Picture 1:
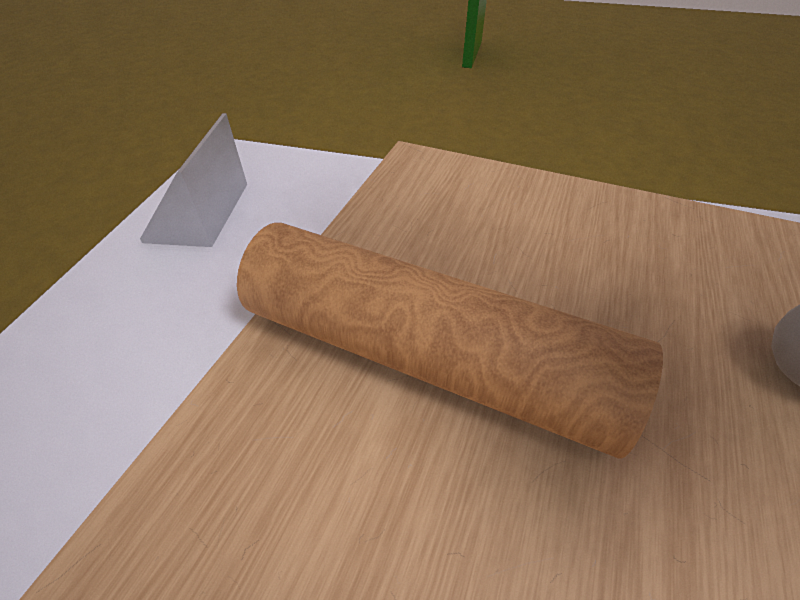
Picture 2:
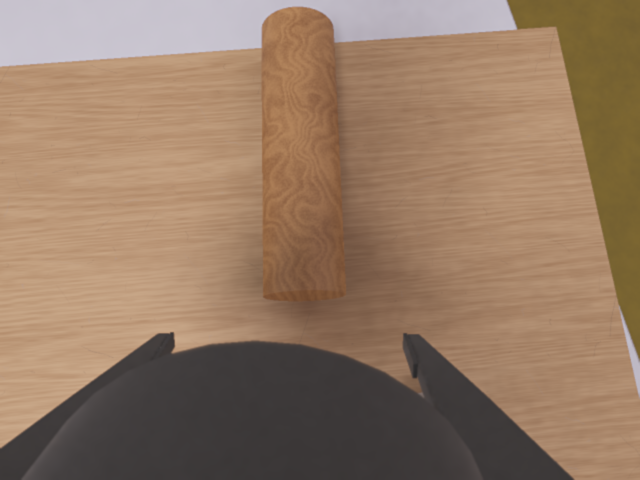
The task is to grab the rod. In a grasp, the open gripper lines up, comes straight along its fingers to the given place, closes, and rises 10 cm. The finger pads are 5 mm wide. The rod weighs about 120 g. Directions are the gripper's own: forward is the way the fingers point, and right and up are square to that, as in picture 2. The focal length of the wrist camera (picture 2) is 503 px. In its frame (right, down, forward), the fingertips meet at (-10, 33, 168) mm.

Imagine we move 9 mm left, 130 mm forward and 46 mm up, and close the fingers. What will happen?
It's held firmly, and lifts cleanly.

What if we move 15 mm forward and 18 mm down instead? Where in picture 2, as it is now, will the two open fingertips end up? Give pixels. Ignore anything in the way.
(189, 364) and (393, 365)

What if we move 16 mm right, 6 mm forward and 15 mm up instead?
(223, 289) and (448, 290)

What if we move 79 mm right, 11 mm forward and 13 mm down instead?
(403, 358) and (613, 359)

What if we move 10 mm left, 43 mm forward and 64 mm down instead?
(189, 421) and (357, 422)

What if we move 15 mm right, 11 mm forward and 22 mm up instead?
(223, 266) and (445, 267)

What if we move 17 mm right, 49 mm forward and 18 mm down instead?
(246, 324) and (420, 325)

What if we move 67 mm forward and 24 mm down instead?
(217, 318) and (377, 319)

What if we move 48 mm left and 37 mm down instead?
(47, 432) and (262, 433)
